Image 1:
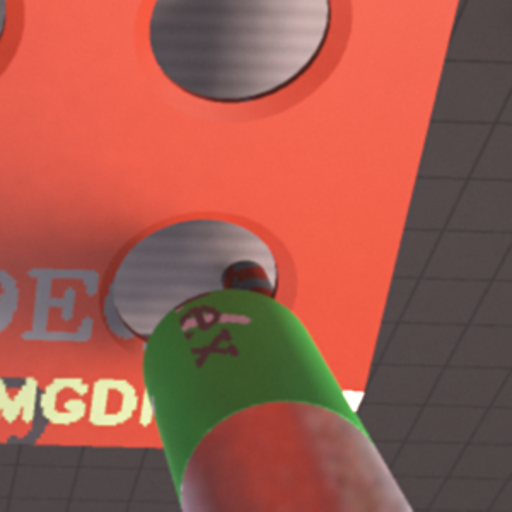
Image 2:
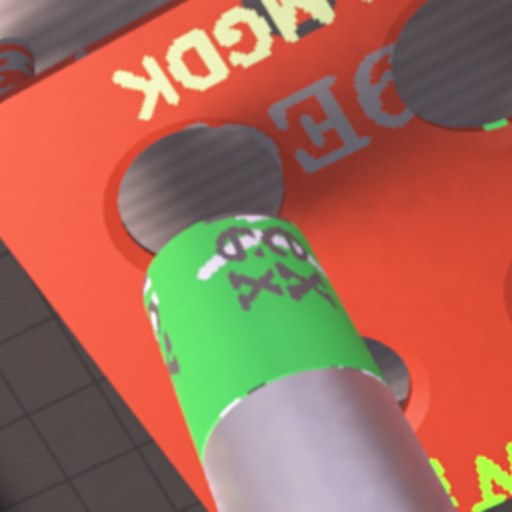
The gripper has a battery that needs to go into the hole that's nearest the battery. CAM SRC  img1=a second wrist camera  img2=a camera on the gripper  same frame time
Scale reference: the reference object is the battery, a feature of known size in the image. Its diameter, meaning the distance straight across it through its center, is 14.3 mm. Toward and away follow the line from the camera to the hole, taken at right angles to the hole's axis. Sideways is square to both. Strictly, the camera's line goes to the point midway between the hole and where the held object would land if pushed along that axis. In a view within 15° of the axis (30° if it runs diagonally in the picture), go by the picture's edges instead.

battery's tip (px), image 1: (227, 365)
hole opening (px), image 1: (198, 293)
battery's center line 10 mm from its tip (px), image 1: (263, 446)
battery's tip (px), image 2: (225, 273)
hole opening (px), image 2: (203, 203)
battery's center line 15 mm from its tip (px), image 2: (301, 439)
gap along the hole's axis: 8.8 mm
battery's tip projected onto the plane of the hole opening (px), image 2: (204, 205)
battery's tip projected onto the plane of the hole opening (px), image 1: (198, 291)
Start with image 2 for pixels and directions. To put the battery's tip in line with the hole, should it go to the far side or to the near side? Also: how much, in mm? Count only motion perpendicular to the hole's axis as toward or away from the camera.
near side, 0.2 mm
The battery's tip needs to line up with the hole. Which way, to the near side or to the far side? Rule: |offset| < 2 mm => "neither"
neither
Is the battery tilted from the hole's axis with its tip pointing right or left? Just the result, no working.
left
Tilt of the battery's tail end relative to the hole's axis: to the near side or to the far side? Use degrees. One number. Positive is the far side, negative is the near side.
9.7
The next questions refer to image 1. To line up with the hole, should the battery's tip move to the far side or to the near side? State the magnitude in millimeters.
far side, 0.2 mm
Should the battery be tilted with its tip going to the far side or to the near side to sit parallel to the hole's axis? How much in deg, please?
near side, 11.4 deg
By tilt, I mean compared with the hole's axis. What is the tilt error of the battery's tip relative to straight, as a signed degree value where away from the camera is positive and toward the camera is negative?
+11.4°
